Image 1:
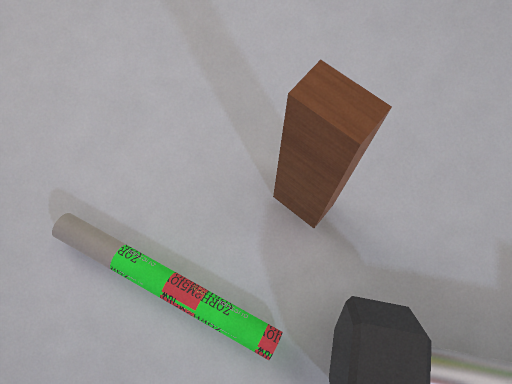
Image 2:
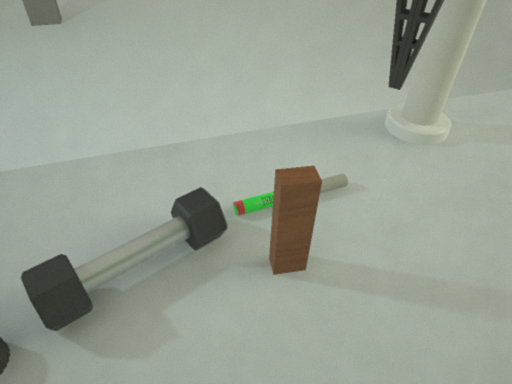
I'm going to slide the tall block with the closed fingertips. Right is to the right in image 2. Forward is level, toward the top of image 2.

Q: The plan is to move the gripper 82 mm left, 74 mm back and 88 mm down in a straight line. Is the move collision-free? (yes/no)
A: yes
